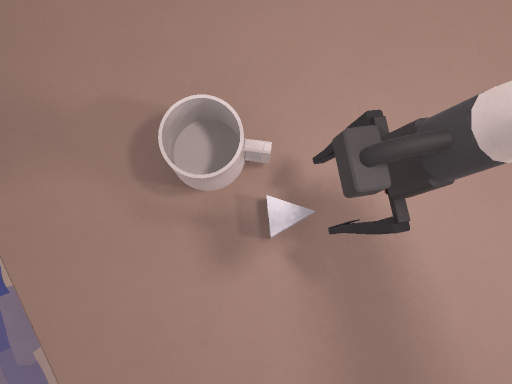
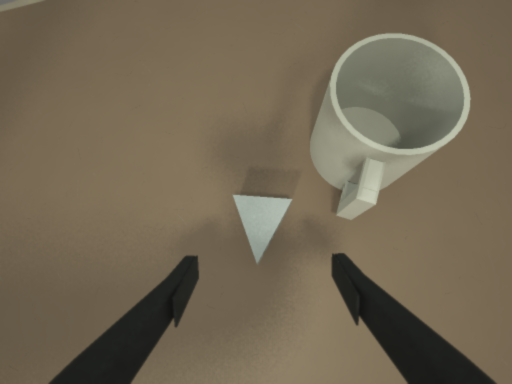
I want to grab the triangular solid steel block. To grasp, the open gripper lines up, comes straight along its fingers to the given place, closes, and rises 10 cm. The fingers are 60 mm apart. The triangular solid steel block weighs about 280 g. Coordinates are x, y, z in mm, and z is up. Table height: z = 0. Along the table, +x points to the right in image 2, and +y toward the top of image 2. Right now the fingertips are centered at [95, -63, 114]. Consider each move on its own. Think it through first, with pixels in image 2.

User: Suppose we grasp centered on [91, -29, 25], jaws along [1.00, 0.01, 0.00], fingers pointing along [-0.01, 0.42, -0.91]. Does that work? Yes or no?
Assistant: Open fingertips: [220, 224] and [299, 222]
Their height above the table: 25 mm
Way in: clear.
The fingers overlap it by 10 mm from their tips.
Width at the pads: 31 mm
Once gripped, the pads press on it about 25° from head-on.
Weight: about 280 g
Center of mass: [260, 221]
The pads can hold that.
Answer: Yes

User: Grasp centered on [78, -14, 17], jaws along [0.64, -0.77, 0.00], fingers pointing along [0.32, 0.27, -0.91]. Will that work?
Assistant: Open fingertips: [220, 178] and [267, 234]
Their height above the table: 17 mm
Way in: a finger hits the triangular solid steel block at [259, 248].
Answer: No

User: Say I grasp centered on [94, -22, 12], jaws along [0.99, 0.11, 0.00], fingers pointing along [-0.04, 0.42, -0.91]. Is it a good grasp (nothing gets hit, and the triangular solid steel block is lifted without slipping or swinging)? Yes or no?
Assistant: Open fingertips: [226, 220] and [301, 212]
Their height above the table: 12 mm
Way in: clear.
The fingers overlap it by 24 mm from their tips.
Width at the pads: 38 mm
Once gripped, the pads press on it about 25° from head-on.
Weight: about 280 g
Center of mass: [260, 221]
The pads can hold that.
Answer: Yes

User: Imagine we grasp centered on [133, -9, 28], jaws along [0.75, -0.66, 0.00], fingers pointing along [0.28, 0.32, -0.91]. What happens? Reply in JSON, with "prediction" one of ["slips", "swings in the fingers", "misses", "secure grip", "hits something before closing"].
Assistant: Open fingertips: [284, 171] and [346, 221]
Their height above the table: 28 mm
Way in: a finger hits the mug at [351, 216].
Answer: {"prediction": "hits something before closing"}
